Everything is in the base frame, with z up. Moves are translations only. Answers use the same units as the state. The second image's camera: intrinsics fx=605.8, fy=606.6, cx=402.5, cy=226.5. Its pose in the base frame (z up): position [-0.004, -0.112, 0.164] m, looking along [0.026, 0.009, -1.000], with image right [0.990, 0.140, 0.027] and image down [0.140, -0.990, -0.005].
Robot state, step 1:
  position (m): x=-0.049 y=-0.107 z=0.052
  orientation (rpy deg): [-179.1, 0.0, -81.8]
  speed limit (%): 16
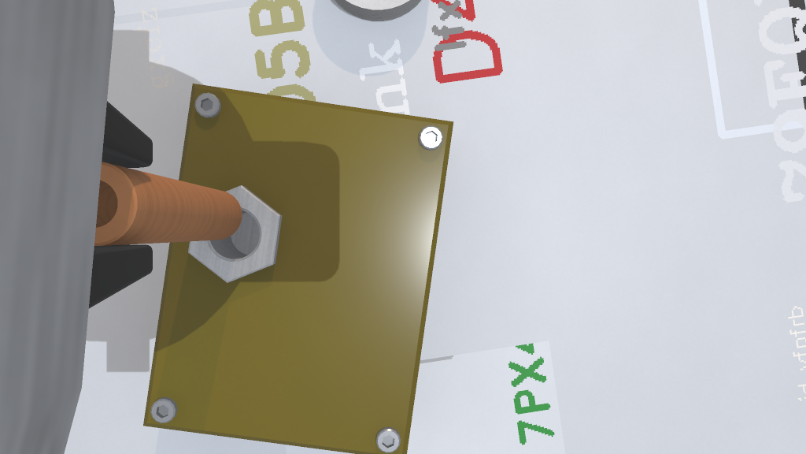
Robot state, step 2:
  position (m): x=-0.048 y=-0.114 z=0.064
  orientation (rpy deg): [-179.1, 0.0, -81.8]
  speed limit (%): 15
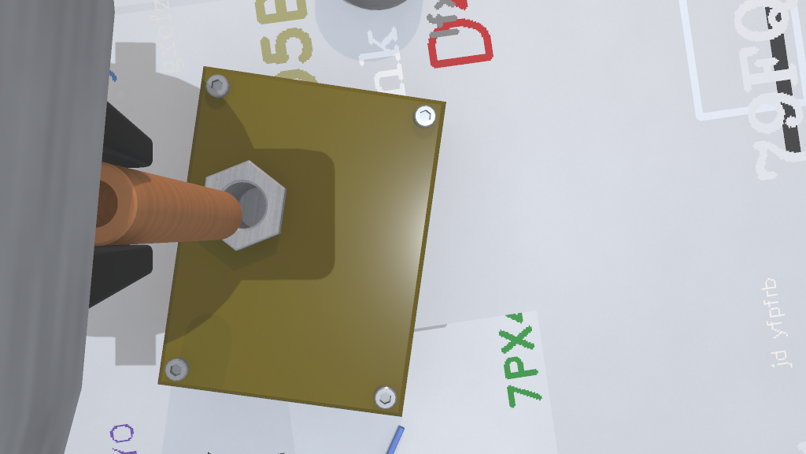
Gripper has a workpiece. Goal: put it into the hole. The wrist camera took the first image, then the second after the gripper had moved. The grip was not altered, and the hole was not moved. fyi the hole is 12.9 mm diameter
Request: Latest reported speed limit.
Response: 15%
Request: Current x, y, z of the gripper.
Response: x=-0.048 y=-0.114 z=0.064
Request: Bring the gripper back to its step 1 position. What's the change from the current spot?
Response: x=-0.001 y=0.007 z=-0.012
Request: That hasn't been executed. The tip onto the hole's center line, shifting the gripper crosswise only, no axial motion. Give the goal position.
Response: x=-0.045 y=-0.111 z=0.064
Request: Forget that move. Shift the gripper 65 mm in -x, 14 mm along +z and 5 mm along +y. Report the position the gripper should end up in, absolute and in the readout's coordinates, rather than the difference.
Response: x=-0.113 y=-0.109 z=0.078
